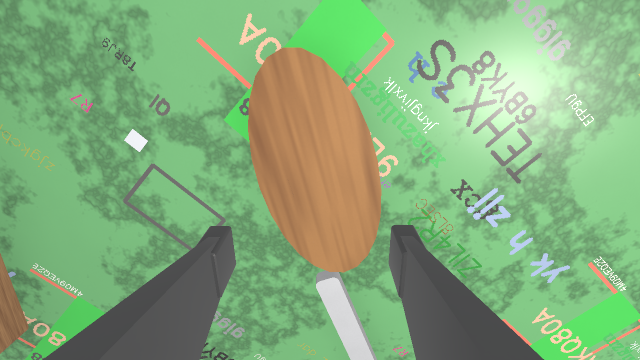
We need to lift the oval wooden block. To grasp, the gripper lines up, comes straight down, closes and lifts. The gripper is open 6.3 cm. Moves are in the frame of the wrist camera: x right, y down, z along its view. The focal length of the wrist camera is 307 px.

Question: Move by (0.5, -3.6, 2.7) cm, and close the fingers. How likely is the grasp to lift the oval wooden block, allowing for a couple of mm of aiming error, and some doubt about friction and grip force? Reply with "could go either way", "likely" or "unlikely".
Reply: unlikely

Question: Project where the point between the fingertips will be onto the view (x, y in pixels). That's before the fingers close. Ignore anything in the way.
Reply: (323, 161)

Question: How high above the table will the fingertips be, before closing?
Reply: 0.8 cm
